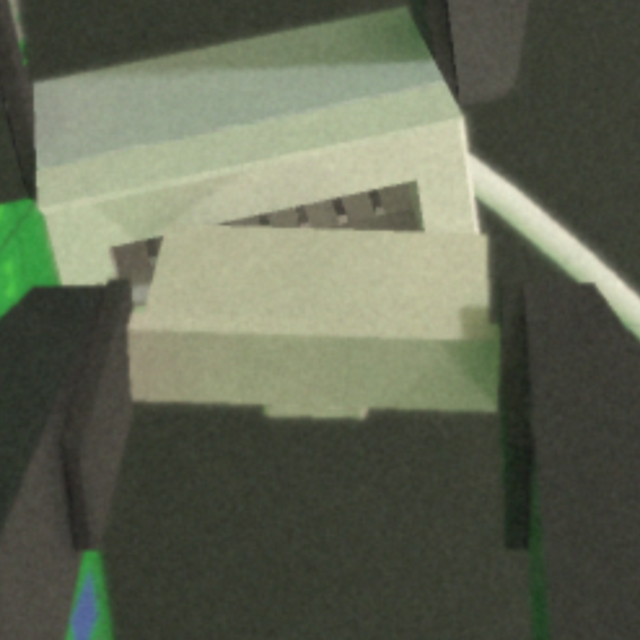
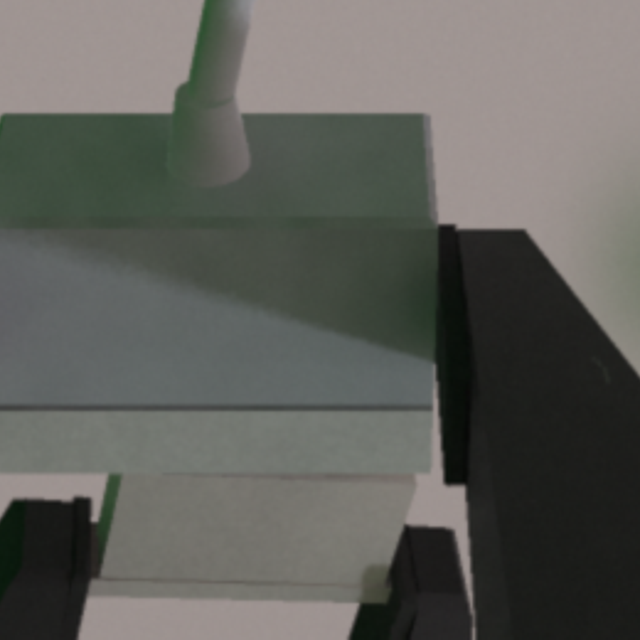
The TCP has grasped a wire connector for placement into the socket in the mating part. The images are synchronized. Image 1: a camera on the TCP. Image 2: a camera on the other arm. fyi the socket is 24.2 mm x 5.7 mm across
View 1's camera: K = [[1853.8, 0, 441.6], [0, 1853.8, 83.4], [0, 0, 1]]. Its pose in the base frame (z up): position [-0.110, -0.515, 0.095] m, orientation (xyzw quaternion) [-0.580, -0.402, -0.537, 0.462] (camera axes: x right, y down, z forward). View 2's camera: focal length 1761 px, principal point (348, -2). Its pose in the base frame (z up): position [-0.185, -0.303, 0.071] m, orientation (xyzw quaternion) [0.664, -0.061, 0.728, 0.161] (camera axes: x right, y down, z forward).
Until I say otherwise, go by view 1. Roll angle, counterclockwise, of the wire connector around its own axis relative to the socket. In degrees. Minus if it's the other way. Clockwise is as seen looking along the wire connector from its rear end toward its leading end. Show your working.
Across its leading end, its midline runs from (168, 252) to (484, 262)
Matched to the socket, that would run from (171, 273) to (483, 241)
So it's rolled about 9° clockwise
Answer: -9
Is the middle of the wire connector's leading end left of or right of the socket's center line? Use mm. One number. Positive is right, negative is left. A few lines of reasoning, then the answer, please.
Leading end at (326, 257), socket at (270, 245)
Gap along the axis ≈ 4.0 mm
Pushed straight in, it lands at (318, 232)
Its miss has a component of 50.1 px right
Scale that way ≈ 12.93 px/mm
Offset = 50.1 / 12.93 = 3.9 mm
Answer: 3.9
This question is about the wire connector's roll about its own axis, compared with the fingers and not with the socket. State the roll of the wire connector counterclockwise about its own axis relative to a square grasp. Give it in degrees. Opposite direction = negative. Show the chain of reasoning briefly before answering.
Across its leading end, its midline runs from (168, 252) to (484, 262)
Square in the fingers, that would run from (169, 258) to (484, 257)
So it's rolled about 2° clockwise
Answer: -2
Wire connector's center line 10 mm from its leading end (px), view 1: (318, 334)
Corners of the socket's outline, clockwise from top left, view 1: (107, 247), (416, 180), (426, 242), (123, 310)
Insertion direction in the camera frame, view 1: [-0.21, -0.41, 0.89]
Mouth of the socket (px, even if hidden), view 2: (220, 411)
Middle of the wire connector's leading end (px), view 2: (270, 450)
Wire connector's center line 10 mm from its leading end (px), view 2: (246, 535)
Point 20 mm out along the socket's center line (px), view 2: (228, 589)
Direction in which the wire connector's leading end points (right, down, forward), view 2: [0.22, -0.84, -0.50]
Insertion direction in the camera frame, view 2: [0.00, -0.87, -0.49]
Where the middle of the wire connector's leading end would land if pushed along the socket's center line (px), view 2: (269, 413)
